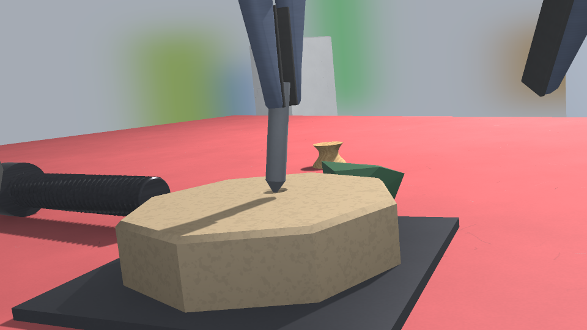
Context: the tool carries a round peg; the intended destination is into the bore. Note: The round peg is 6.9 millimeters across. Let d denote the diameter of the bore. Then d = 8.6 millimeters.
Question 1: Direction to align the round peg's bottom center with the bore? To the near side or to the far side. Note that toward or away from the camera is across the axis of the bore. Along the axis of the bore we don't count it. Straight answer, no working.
far side
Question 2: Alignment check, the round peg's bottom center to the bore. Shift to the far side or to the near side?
far side
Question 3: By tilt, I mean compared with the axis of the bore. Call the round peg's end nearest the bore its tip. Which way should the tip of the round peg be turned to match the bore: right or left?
Right
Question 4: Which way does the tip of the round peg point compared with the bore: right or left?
Left
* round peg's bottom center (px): x=275, y=192
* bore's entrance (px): x=274, y=190
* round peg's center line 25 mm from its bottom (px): x=278, y=119
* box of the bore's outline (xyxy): [262, 188, 285, 193]
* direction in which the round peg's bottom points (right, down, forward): [-0.05, 0.99, 0.11]
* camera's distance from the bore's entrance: 20.5 cm
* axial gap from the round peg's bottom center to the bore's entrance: 1 mm
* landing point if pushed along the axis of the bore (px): x=275, y=196
